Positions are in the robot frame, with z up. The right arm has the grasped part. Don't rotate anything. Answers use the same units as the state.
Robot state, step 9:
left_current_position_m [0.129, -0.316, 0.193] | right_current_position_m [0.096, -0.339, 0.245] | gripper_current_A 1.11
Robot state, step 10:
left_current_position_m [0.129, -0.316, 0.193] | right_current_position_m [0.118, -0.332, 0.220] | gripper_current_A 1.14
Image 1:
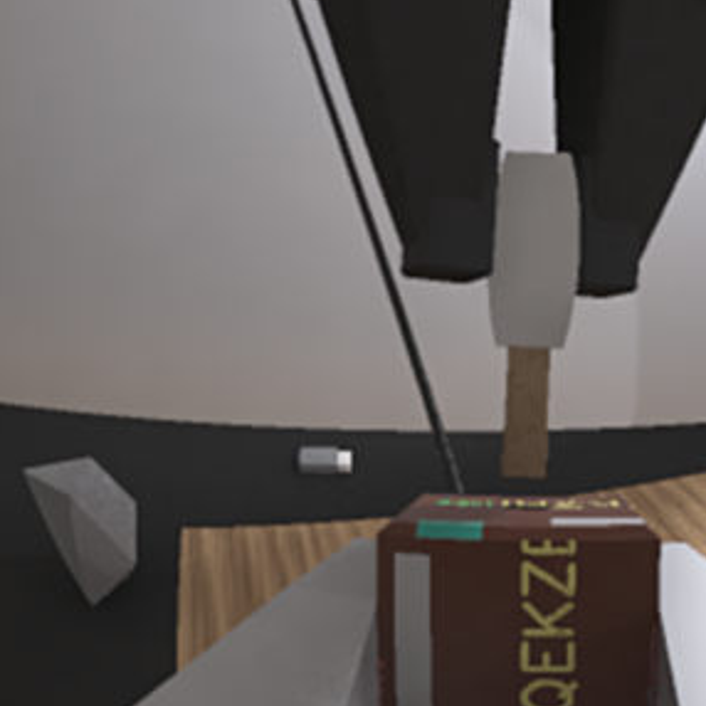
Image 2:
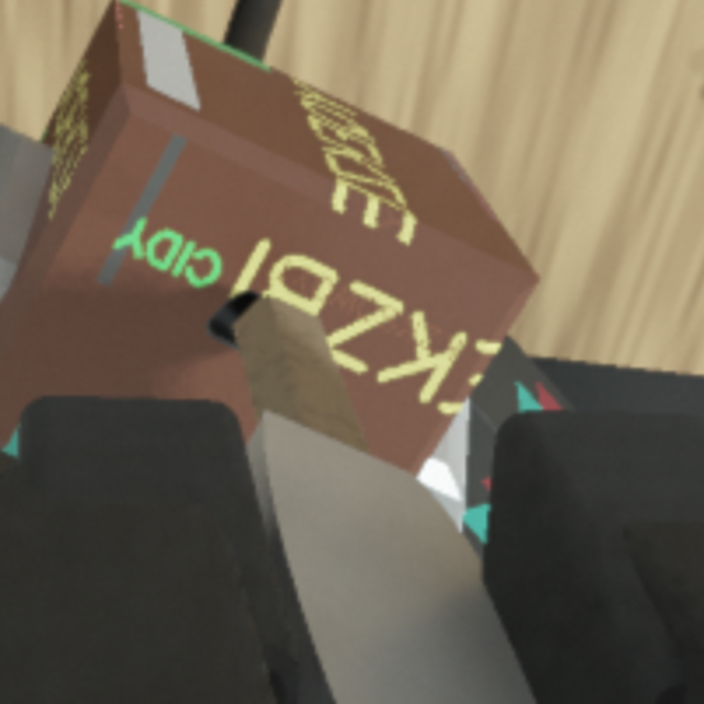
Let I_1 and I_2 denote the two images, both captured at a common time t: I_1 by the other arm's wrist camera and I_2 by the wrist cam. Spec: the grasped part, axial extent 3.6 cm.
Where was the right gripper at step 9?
[0.096, -0.339, 0.245]
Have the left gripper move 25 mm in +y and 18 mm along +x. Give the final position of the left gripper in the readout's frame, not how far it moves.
[0.147, -0.291, 0.193]
